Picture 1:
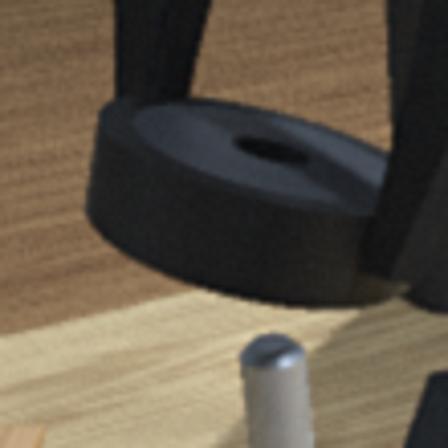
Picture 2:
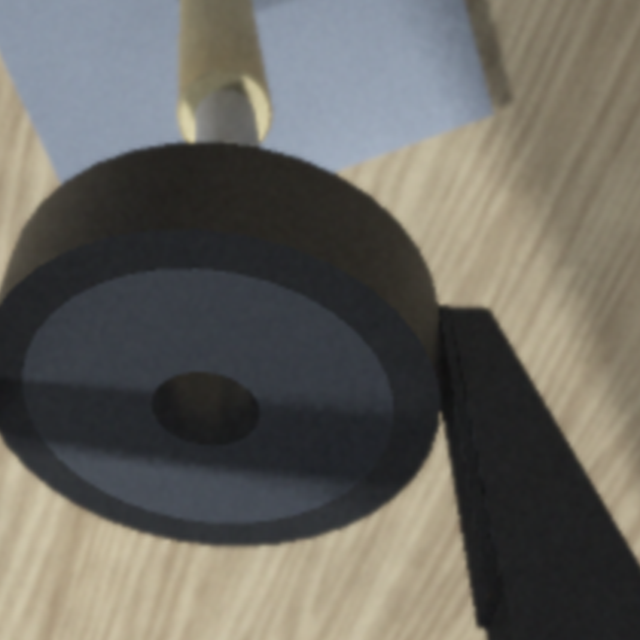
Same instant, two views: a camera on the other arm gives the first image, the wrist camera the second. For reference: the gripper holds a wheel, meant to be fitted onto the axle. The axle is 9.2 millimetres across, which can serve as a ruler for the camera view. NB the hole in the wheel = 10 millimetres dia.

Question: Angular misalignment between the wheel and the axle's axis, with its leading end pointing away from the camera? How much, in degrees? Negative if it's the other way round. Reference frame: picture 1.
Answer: -3.5

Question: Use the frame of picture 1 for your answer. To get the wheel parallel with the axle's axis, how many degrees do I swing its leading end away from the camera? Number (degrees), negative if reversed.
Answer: 3.5

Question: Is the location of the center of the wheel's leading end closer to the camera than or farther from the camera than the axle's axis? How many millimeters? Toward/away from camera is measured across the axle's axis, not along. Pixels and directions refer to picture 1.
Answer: 3.8 mm closer

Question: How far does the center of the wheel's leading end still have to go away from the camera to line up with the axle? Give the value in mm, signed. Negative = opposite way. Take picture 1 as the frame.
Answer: 3.8

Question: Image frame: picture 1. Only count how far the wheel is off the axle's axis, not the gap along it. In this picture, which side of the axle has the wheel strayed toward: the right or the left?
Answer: It has strayed toward the left.

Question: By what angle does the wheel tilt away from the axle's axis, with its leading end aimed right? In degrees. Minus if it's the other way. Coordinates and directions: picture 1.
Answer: -17.2

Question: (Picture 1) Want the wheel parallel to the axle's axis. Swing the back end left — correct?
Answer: Yes

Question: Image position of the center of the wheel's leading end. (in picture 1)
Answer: [251, 244]

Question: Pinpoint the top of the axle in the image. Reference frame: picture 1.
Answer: [270, 342]

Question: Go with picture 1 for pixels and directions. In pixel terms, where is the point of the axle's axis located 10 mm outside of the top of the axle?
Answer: [263, 276]

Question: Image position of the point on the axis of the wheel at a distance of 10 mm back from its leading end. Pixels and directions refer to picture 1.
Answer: [267, 170]

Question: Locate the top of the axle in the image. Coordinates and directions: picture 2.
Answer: [238, 272]

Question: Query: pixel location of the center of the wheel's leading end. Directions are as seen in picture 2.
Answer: [220, 315]

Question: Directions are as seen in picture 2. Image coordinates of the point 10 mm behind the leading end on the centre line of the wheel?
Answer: [208, 389]

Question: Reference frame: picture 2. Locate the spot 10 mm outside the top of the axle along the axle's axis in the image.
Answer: [241, 314]

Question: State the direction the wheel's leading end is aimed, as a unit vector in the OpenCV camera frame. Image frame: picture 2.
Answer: [0.12, -0.73, 0.67]

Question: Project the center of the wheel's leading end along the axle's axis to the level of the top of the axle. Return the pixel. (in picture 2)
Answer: [216, 246]

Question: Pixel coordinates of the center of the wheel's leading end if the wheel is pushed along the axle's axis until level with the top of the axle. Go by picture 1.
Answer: [263, 356]

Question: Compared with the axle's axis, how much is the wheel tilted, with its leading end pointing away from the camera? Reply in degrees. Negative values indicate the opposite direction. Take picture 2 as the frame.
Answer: -15.4

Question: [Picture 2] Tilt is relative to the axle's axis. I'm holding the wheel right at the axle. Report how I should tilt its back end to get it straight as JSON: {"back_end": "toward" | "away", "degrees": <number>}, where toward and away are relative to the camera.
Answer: {"back_end": "toward", "degrees": 15.4}
